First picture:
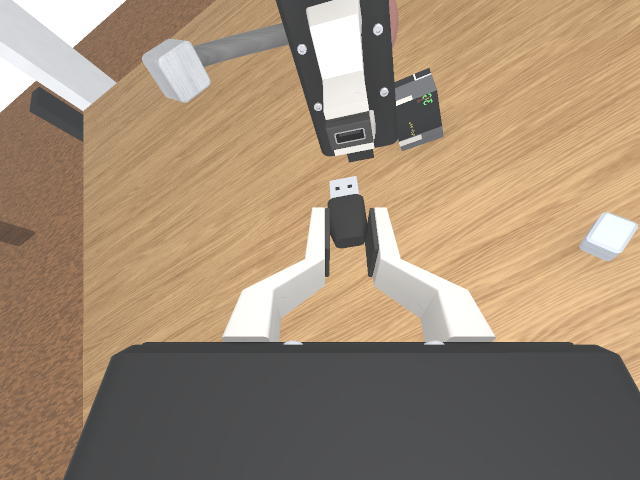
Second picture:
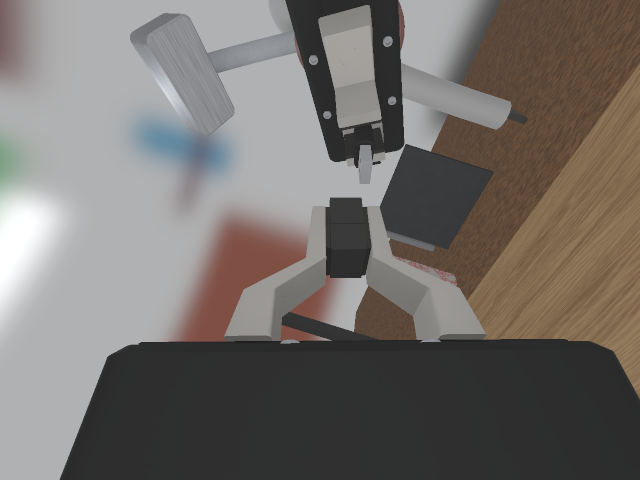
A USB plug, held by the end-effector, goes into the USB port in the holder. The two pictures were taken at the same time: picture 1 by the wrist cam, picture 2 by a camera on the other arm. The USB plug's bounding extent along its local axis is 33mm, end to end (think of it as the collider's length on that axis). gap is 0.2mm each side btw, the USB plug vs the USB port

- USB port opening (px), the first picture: [350, 136]
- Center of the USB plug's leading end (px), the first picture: [343, 181]
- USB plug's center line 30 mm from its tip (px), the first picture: [349, 236]
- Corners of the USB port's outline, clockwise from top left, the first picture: [335, 134], [363, 128], [364, 137], [337, 143]
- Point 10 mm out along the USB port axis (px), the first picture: [351, 150]
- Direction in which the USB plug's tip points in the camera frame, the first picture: [-0.04, -0.80, 0.59]
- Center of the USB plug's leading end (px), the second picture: [365, 173]
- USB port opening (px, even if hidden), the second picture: [344, 213]
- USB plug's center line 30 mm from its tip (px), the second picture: [361, 132]
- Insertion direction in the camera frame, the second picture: [0.01, 0.79, -0.61]
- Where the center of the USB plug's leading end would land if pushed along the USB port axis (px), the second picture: [369, 204]
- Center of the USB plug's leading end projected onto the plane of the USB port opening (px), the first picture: [342, 155]
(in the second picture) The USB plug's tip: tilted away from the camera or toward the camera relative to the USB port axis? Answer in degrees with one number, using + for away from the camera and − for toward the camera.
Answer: -1.9
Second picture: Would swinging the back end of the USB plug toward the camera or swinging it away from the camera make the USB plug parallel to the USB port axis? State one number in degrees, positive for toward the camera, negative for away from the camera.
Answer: +1.9
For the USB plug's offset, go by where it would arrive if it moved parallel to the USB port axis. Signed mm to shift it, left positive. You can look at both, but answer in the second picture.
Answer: 10 mm
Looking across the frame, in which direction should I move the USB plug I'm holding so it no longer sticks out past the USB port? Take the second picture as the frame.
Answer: To the left.
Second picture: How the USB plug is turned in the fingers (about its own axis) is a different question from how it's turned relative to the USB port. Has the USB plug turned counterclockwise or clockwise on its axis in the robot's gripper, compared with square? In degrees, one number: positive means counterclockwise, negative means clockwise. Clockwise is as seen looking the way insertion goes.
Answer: +13.0
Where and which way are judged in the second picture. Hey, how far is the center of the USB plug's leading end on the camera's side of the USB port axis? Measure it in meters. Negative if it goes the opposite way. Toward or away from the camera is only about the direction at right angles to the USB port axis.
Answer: +0.004
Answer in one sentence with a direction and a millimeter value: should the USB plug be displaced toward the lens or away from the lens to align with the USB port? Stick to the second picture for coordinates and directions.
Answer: It should be displaced 4 mm away from the lens.
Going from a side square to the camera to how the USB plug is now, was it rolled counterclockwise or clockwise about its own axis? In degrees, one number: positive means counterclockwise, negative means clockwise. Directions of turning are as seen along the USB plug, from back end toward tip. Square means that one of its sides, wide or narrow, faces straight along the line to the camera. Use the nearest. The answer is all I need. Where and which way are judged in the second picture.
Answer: +9.7
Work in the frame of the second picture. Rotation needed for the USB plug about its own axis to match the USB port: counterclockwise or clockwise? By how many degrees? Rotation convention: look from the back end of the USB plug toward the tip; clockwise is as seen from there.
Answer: Counterclockwise, 0.7 degrees
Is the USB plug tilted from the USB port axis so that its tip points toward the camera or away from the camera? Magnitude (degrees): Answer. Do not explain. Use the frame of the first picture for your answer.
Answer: Toward, 1.4 degrees
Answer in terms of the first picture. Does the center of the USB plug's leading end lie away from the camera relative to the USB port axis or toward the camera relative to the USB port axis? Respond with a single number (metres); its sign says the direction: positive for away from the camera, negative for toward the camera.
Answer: +0.010
